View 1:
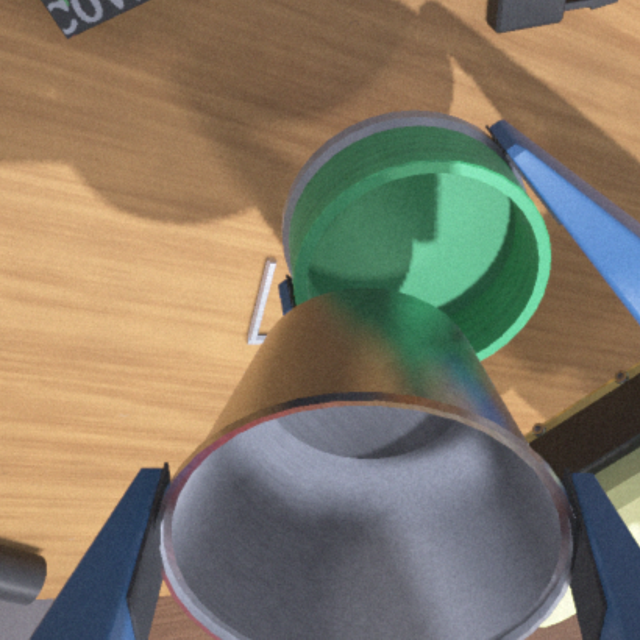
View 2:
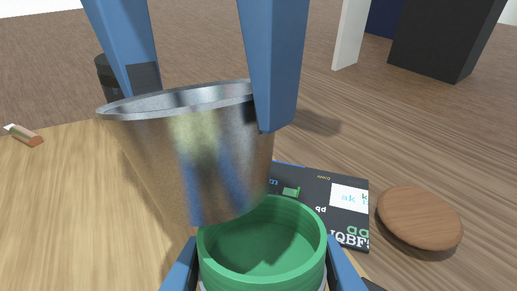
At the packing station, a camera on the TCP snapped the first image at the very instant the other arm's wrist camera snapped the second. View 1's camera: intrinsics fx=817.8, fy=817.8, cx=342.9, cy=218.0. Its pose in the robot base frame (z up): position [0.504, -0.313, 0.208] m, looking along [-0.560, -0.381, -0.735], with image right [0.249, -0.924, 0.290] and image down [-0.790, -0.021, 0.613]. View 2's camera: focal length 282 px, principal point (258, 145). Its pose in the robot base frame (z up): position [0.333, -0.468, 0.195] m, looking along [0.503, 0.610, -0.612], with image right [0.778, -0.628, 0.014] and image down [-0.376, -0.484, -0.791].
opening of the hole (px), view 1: (424, 279)
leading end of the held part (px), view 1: (365, 379)
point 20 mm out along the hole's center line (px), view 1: (443, 329)
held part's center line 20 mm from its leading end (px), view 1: (365, 445)
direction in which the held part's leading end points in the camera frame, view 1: [0.03, -0.49, 0.87]
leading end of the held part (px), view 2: (215, 194)
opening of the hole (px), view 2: (261, 228)
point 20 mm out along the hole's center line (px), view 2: (261, 193)
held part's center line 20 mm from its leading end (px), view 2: (207, 153)
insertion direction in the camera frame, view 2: [0.02, 0.92, 0.40]
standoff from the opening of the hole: 0.0196 m
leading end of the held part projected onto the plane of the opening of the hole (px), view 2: (218, 228)
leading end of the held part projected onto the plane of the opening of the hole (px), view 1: (354, 326)

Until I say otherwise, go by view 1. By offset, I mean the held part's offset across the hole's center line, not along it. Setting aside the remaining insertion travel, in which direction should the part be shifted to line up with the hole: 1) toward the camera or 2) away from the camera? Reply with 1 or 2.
1

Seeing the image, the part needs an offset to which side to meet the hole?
The right
